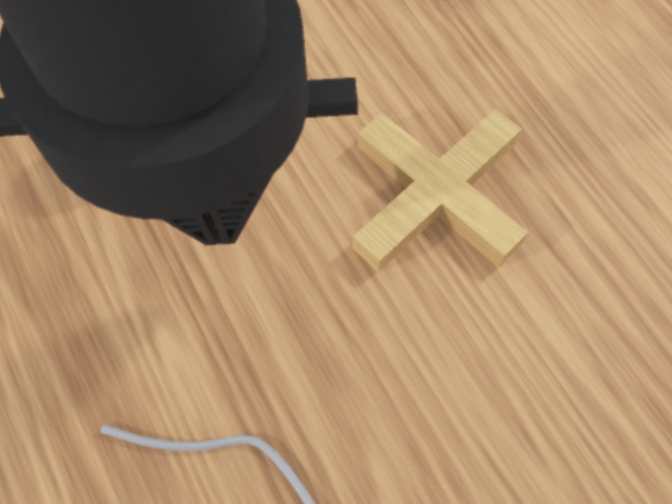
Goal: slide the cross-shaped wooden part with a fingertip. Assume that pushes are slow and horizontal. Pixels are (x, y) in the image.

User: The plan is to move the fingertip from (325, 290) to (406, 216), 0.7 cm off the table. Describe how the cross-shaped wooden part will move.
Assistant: It slides along with almost no turn.
